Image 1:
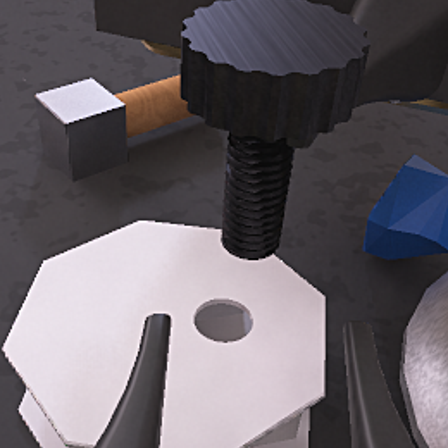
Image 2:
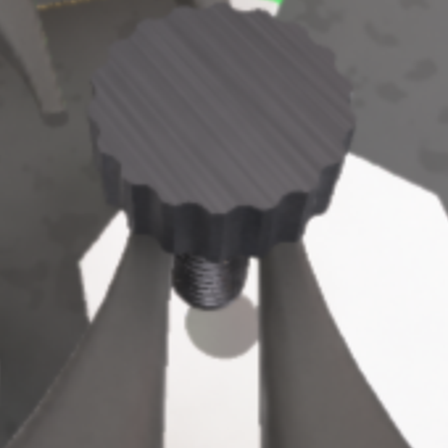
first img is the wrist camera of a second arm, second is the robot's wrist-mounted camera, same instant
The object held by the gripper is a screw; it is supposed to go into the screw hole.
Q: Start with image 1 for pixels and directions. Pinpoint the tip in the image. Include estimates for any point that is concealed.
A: x=250, y=241

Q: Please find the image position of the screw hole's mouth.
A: x=223, y=319

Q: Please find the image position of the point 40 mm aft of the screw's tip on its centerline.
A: x=272, y=47

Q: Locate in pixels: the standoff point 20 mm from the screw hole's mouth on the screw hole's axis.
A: x=229, y=252

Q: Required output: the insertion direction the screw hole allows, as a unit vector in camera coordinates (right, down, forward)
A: [-0.02, 0.73, 0.69]

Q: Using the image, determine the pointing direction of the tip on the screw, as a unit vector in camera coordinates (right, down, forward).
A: [-0.01, 0.72, 0.69]

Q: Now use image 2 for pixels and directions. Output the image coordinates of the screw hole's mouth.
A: x=222, y=321

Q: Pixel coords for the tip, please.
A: x=207, y=275

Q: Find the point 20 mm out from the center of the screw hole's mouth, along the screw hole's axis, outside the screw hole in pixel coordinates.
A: x=229, y=269

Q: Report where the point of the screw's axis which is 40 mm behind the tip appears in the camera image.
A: x=219, y=112

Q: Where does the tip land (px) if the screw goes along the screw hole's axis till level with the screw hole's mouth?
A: x=202, y=333

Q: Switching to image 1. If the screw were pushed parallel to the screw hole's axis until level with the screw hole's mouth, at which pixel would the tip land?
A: x=240, y=317

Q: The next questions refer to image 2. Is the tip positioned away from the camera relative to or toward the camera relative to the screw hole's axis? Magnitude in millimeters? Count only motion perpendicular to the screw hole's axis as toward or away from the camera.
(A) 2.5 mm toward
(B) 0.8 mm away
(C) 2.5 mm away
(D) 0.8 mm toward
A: A

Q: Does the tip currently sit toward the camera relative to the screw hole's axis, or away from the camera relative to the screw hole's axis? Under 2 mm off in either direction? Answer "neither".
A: toward

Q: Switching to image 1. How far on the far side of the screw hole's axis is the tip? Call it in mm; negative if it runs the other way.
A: 1.2
